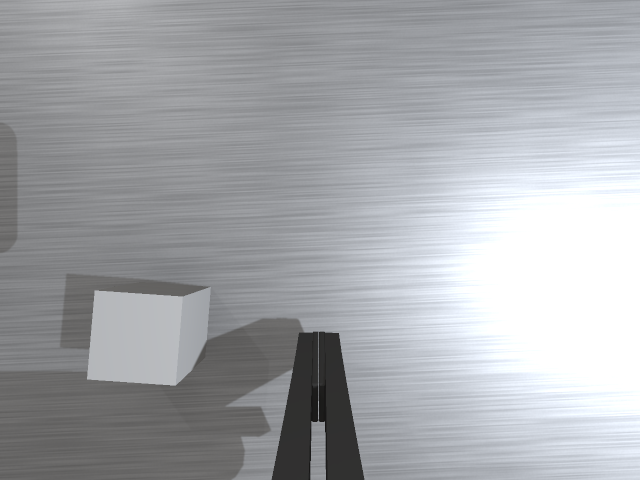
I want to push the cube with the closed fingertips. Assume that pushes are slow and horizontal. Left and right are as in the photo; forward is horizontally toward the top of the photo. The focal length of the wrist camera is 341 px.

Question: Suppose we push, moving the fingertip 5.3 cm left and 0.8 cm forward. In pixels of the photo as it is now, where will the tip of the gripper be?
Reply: (177, 327)

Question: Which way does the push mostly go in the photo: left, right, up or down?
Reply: left

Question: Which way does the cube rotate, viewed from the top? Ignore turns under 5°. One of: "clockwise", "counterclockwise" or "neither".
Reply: neither
